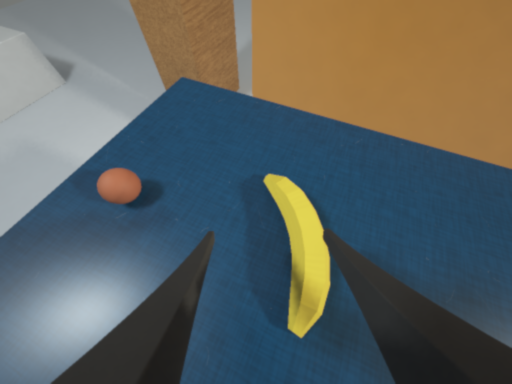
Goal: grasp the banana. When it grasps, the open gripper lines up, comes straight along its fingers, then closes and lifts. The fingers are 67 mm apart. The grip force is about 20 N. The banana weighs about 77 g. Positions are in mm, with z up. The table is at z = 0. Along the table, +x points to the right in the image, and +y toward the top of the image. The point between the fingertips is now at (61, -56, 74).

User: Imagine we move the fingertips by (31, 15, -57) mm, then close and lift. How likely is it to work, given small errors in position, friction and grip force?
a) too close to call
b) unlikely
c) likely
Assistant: a

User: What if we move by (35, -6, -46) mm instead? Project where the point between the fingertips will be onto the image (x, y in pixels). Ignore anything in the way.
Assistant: (309, 260)

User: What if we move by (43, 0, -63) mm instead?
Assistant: (311, 256)

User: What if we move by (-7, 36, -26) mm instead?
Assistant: (256, 201)

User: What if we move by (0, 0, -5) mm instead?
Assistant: (268, 236)

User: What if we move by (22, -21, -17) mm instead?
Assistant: (302, 275)

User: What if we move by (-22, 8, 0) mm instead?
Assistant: (233, 222)

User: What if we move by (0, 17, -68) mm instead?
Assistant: (263, 239)
